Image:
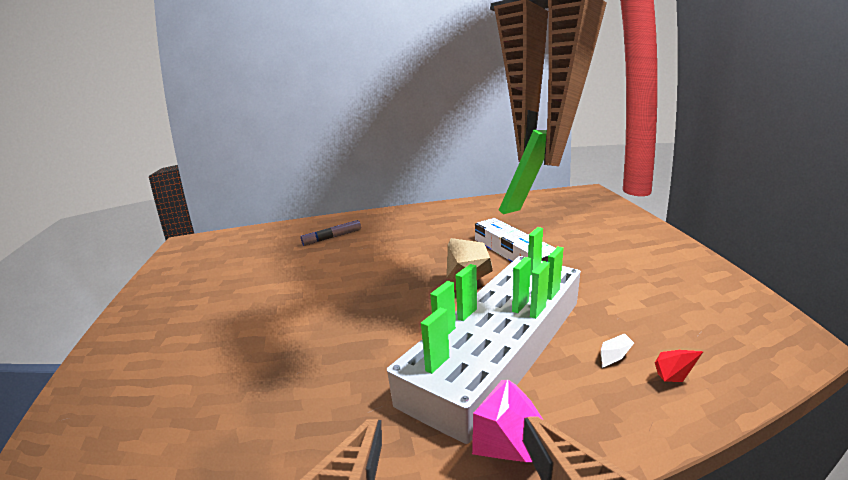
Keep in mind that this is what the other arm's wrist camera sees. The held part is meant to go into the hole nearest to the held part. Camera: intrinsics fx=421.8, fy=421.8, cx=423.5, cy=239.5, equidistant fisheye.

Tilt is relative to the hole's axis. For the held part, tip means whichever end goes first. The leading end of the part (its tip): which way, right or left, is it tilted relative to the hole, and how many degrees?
Left, 22°
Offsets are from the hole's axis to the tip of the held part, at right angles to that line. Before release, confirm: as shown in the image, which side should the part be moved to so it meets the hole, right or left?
Left
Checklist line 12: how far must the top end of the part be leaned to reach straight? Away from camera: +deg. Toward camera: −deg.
10°
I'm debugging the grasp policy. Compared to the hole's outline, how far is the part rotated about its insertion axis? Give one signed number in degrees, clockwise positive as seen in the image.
13°
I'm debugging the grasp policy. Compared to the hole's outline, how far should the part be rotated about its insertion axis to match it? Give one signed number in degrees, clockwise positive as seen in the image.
-13°
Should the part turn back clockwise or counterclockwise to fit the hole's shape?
counterclockwise
